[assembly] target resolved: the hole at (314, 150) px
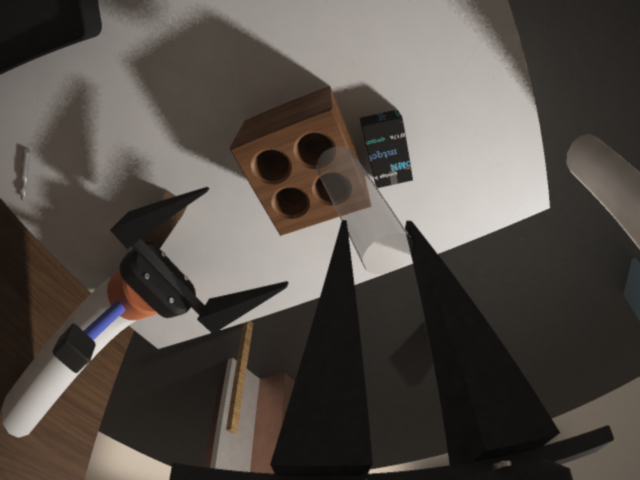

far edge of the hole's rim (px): (315, 166)
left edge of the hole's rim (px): (296, 151)
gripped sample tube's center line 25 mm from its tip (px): (348, 185)
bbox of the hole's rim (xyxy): [296, 133, 333, 166]
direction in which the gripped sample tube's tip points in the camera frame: [-0.25, -0.65, 0.71]
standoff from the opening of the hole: 31 mm
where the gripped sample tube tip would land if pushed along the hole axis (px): (334, 143)
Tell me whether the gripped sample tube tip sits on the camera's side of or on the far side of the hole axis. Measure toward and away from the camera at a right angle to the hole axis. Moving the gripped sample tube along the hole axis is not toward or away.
camera's side
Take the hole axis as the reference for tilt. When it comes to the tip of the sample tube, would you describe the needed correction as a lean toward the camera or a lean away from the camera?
Away
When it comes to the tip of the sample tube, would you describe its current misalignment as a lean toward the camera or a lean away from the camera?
Toward
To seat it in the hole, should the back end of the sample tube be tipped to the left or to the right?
left
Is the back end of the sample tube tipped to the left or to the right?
right
